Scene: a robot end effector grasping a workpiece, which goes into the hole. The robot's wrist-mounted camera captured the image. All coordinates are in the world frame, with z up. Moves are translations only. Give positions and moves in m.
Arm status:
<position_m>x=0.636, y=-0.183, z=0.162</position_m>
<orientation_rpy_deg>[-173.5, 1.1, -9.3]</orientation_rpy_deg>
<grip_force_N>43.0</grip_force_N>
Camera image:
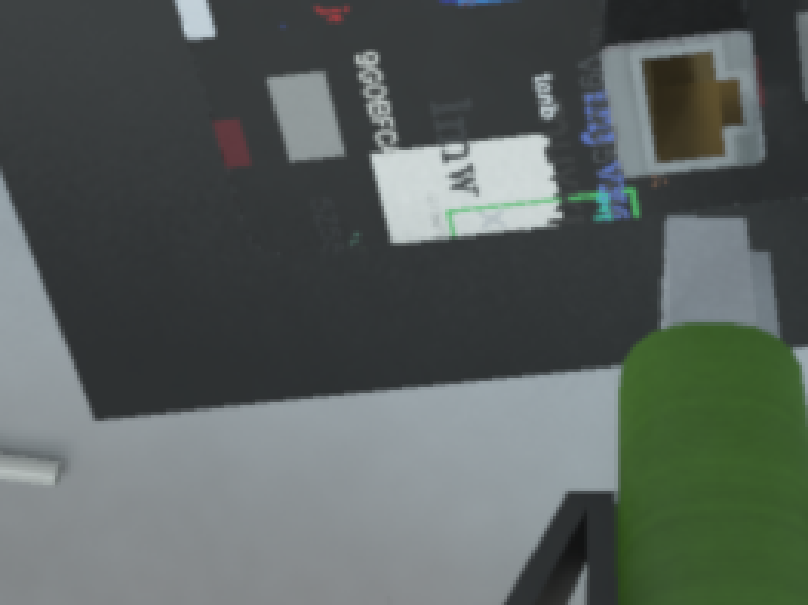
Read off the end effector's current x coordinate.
0.636 m
